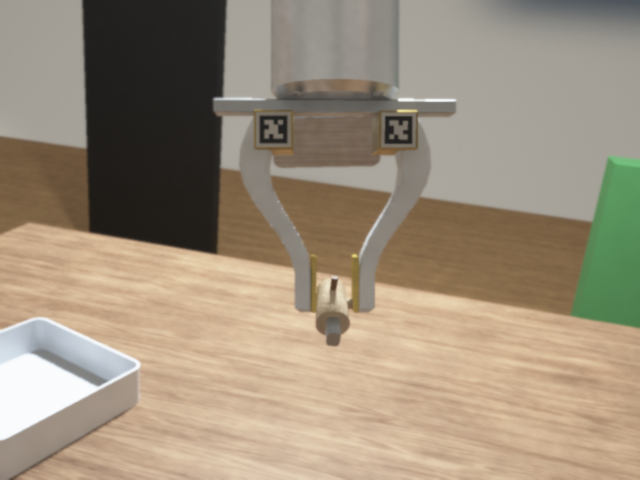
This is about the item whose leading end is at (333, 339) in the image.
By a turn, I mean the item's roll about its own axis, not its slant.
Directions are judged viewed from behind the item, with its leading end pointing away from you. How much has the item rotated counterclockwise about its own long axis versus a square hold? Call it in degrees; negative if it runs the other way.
5
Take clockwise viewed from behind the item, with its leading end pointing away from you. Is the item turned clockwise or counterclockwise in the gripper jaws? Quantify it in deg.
counterclockwise, 5 degrees
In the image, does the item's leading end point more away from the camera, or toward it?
toward
